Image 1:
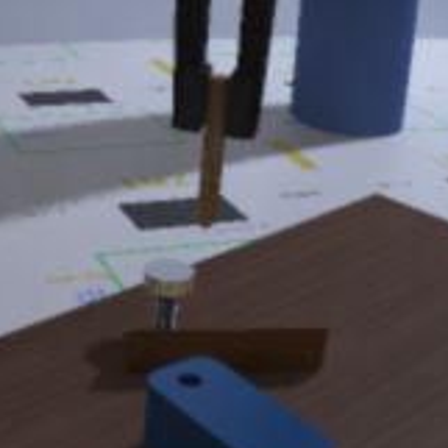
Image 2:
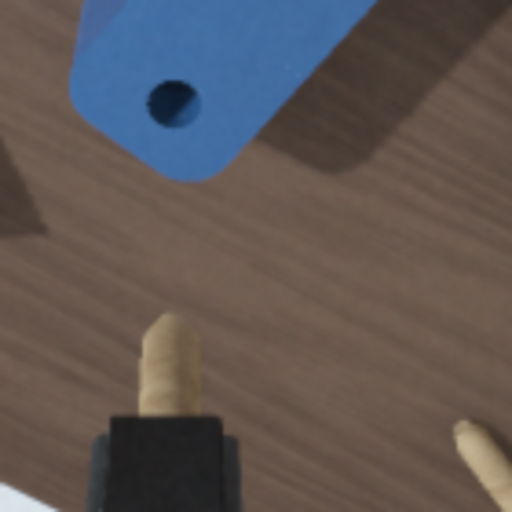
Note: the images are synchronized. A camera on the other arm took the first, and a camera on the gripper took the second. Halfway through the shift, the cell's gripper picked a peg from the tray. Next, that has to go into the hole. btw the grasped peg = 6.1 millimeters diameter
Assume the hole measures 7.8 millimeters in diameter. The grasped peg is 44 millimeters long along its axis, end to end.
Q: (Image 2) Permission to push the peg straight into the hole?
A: Yes. It's lined up and straight, so guide it straight in.
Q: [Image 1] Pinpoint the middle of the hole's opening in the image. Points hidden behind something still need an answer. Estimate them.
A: (189, 380)
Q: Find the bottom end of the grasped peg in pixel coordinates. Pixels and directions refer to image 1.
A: (205, 226)
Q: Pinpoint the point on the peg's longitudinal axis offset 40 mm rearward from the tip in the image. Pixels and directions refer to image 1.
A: (218, 89)
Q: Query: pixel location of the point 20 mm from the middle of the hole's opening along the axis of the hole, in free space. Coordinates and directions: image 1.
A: (196, 323)
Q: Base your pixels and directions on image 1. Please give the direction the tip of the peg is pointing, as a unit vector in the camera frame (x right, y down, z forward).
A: [-0.03, 0.91, 0.42]
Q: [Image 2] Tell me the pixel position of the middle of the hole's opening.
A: (174, 104)
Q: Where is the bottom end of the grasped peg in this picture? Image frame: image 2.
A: (171, 324)
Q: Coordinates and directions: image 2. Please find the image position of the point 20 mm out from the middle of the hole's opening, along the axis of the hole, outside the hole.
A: (173, 175)
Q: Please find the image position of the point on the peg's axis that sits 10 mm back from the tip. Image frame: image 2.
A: (170, 385)
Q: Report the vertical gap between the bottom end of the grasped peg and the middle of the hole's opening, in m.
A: 0.051 m
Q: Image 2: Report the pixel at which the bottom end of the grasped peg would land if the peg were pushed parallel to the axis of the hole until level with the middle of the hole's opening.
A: (174, 104)
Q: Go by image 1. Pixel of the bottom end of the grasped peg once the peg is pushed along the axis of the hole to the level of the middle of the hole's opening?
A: (189, 380)
